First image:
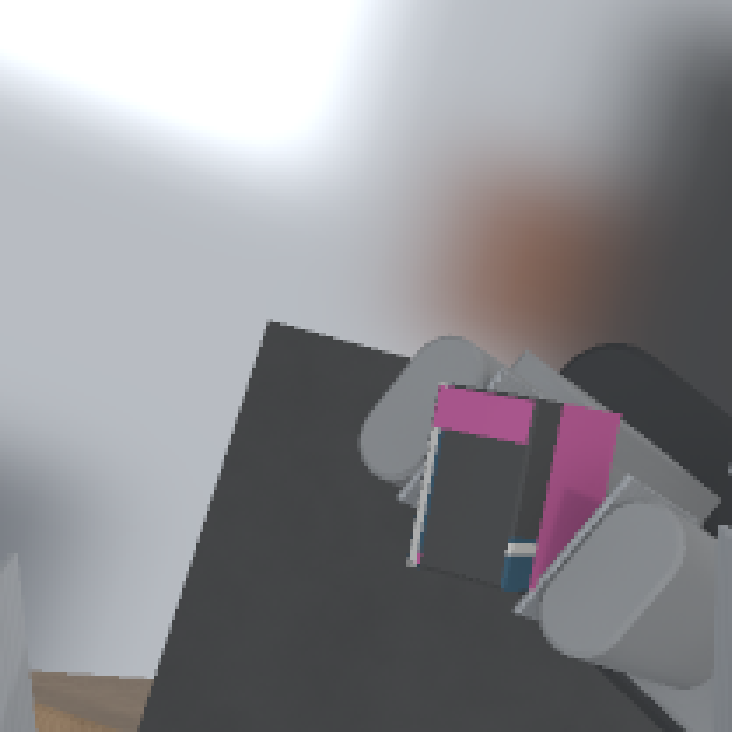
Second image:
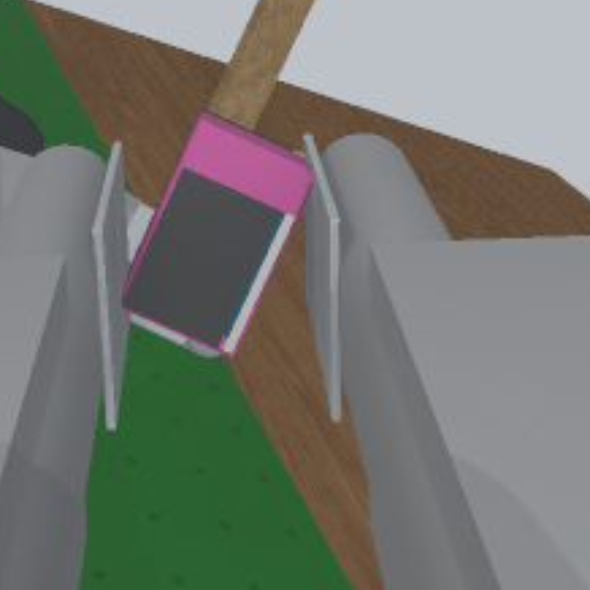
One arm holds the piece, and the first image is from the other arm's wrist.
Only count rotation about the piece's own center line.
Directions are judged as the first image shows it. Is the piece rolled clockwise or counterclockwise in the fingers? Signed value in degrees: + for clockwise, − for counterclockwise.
-27

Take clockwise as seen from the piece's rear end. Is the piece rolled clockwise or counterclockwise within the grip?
clockwise

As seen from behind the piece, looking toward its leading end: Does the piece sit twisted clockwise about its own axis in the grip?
yes
